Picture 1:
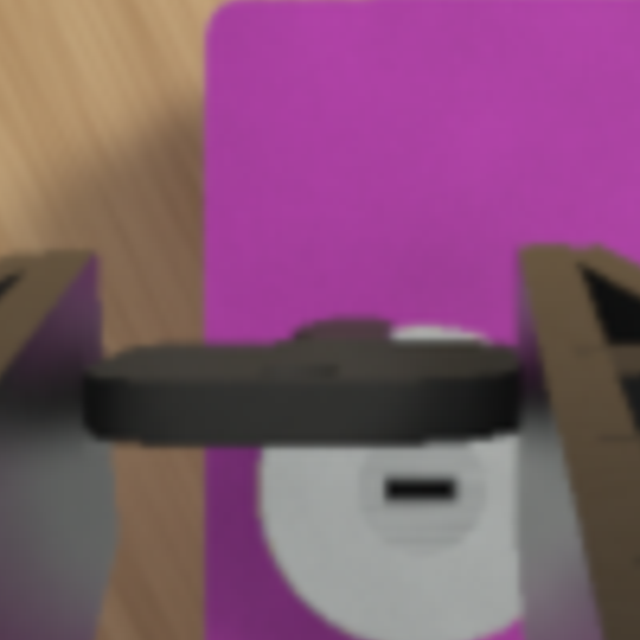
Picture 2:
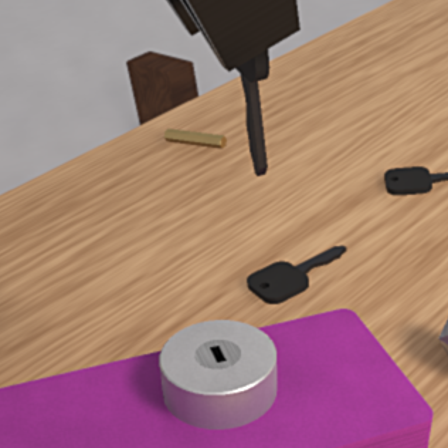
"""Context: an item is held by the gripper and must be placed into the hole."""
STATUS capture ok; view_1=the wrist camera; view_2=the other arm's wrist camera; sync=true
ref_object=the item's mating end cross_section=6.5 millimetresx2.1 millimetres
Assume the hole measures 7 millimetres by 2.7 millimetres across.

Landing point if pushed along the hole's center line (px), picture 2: (262, 331)
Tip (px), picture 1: (347, 331)
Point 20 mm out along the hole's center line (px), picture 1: (420, 506)
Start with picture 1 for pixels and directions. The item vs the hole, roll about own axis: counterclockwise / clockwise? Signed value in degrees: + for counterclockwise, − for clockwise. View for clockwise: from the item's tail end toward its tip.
0
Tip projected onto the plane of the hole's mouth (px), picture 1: (371, 338)
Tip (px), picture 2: (260, 173)
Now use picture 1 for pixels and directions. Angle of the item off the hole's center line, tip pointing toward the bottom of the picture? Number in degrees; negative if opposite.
-6
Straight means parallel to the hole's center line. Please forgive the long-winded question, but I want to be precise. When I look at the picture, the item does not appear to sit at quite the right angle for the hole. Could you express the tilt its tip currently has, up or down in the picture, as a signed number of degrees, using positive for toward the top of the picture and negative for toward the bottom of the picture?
+6°
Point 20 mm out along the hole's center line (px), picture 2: (214, 292)
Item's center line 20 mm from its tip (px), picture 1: (329, 359)
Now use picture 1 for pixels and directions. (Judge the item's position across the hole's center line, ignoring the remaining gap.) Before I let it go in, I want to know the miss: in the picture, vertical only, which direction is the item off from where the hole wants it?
Up
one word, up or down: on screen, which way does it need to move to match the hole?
down
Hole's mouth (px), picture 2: (218, 354)
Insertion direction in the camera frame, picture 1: [0.05, 0.19, 0.98]
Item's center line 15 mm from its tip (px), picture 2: (253, 114)
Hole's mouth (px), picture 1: (422, 489)
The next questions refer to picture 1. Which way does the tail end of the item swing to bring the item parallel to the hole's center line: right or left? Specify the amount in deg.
0 degrees
